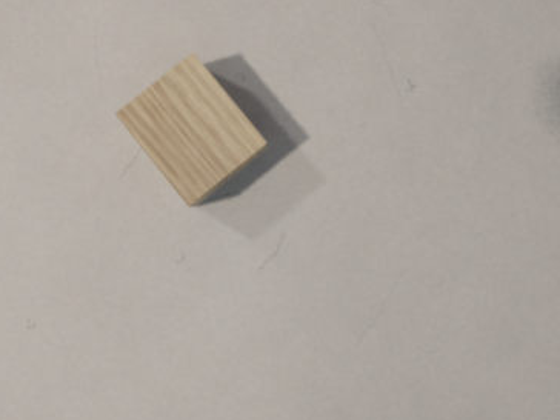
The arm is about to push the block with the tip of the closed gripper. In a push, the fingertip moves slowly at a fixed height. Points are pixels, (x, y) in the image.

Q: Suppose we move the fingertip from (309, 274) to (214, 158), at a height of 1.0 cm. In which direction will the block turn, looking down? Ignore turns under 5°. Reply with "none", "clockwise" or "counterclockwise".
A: none
